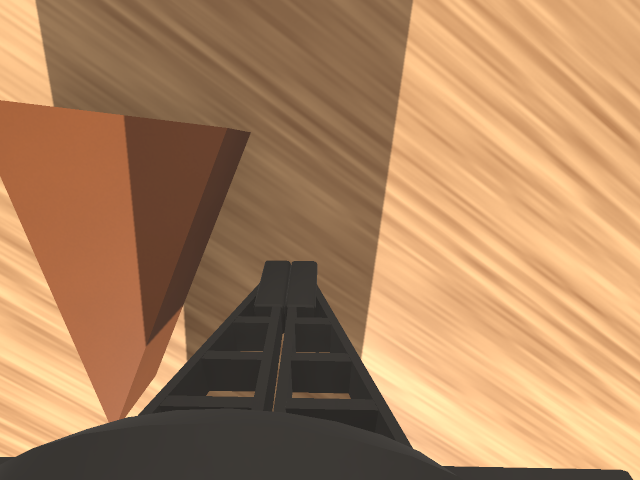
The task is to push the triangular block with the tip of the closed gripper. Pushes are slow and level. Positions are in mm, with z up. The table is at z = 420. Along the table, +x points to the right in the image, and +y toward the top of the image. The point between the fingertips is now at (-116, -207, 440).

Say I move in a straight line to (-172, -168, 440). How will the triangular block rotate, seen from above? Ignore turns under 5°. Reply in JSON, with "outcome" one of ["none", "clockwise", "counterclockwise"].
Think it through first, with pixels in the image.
The push goes from (291, 274) to (110, 157).
In the image, it goes mostly left.
The center of mass is at (132, 226). Projected to the push's height, it's at (125, 229).
The push's line passes above the center of mass.
Pushing left, above the center of mass, turns it counterclockwise.
Answer: {"outcome": "counterclockwise"}

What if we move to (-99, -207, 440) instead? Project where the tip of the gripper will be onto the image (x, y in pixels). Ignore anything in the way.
(339, 274)

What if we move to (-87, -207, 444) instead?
(375, 278)

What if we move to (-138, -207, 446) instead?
(221, 280)

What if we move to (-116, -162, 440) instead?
(288, 136)

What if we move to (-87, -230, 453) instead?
(377, 355)

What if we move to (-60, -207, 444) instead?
(459, 278)
